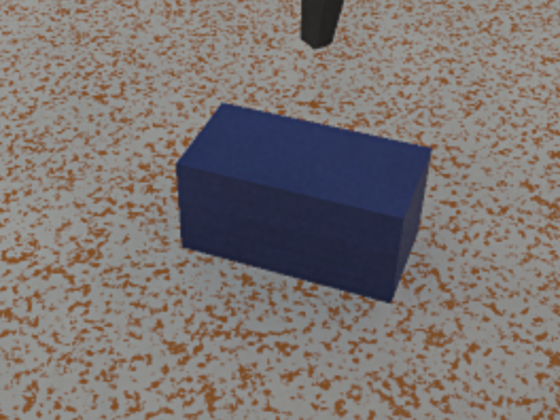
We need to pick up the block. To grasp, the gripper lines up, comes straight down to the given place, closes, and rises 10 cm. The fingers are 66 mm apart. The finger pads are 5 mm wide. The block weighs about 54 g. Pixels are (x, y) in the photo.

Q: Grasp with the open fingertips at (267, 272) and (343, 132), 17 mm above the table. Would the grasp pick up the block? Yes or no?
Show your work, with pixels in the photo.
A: Way in: clear.
The fingers overlap it by 13 mm from their tips.
Width at the pads: 31 mm
Once gripped, the pads press on it head-on.
Weight: about 54 g
Center of mass: (303, 199), 2 mm horizontally from the middle of where it's gripped
The pads can hold that.
Answer: Yes
